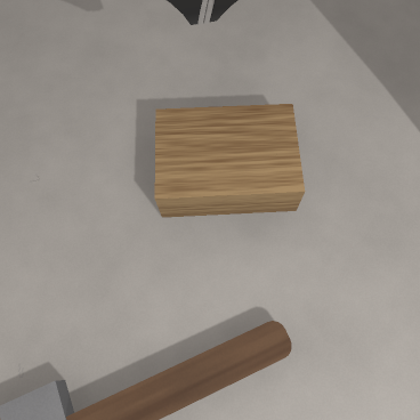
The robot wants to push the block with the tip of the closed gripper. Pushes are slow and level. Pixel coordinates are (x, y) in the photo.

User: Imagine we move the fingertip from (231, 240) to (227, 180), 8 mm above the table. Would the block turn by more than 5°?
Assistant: No.

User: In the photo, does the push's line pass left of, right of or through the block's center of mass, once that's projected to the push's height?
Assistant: Through it
